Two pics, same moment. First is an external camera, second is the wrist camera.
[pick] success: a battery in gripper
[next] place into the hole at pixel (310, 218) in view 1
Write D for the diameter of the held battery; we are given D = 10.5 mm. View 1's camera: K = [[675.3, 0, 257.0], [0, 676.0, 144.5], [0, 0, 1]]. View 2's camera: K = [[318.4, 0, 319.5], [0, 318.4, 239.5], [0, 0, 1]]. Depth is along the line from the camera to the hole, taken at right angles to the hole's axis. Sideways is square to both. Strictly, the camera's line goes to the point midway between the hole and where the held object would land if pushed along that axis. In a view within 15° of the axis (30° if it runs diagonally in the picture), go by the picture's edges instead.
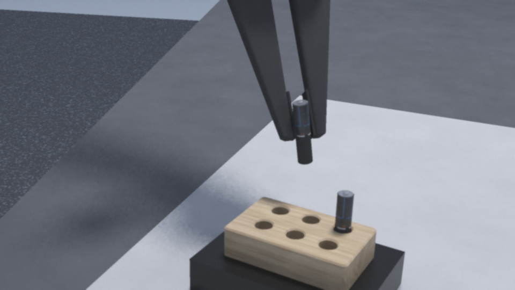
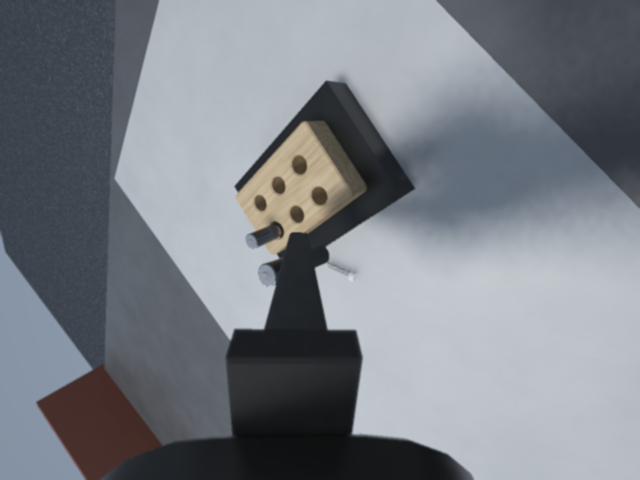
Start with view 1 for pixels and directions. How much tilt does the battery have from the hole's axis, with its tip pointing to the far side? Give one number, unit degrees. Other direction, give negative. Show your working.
If it were straight, the battery would be seen about 66° from end-on
It's seen about 62° from end-on
Its tail end leans 66 - 62 = 4° to the near side, so its tip points to the far side
Answer: 4

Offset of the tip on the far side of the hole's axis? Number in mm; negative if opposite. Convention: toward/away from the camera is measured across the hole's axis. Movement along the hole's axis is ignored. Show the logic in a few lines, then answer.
View 1: tip at [305, 161], hole at [310, 218]
View 2: tip at [321, 254], hole at [296, 214]
Let g be the gap along the axis, d the offset away from view 1's camera, and s the offset to the right in view 1
s ≈ -6.0 mm
In view 1 it looks 38.8 mm out along the axis: 0.87 g + 0.48 d = 38.8
In view 2 it looks -4.6 mm out along the axis: 0.65 g - 0.46 d + 0.6 s = -4.6
Solving: g = 24.4 mm, d = 36.6 mm
Answer: 36.6

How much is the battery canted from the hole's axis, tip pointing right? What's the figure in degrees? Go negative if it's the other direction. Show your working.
Tip at [305, 161]
30 mm back along its center line: [301, 121]
If it were straight, that would be at [307, 120]
The difference has a component of 5.8 px left
At about 1.5 px/mm, that's 5.8 / 1.5 = 3.9 mm
Its tail end leans asin(3.9 / 30) = 7° that way, so its tip points right
Answer: 7
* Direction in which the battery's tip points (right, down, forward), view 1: [0.11, 0.89, 0.44]
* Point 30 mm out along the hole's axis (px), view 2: [264, 227]
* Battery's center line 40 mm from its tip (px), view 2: [272, 273]
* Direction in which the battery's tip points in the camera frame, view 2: [0.55, -0.17, 0.82]
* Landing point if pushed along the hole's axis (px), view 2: [343, 240]
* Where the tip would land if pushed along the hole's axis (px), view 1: [303, 192]
